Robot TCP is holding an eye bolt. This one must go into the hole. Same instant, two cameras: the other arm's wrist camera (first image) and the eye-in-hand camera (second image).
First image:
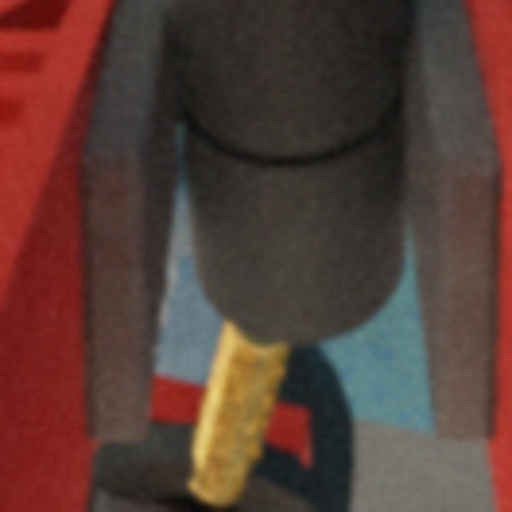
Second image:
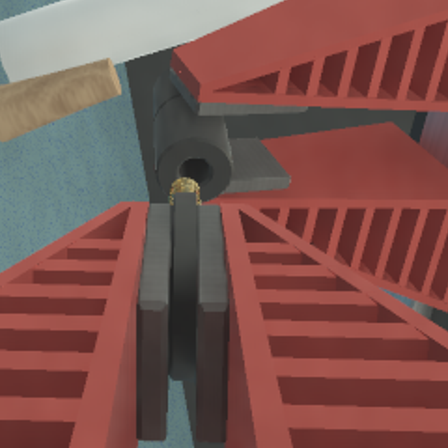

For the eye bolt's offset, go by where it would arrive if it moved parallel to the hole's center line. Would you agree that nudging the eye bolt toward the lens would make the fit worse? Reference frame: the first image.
No
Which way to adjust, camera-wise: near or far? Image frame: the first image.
Near.
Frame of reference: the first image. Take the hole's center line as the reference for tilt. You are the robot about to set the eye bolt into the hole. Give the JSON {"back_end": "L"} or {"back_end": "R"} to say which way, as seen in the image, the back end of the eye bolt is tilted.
{"back_end": "L"}
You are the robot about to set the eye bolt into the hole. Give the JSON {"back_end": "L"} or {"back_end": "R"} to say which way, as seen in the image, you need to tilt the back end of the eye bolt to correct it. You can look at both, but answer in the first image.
{"back_end": "R"}
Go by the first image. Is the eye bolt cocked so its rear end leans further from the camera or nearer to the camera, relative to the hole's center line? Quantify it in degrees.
6° further
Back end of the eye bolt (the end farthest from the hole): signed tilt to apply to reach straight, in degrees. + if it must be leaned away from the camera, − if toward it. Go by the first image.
-6°
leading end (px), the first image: [261, 318]
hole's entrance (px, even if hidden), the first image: [300, 253]
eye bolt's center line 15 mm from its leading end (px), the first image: [222, 458]
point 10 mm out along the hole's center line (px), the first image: [307, 377]
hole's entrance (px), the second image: [194, 172]
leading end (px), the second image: [184, 191]
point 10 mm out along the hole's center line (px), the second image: [200, 218]
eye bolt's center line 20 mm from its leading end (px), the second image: [183, 271]
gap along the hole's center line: 8.0 mm
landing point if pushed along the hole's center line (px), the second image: [181, 156]
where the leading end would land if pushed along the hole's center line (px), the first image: [254, 218]
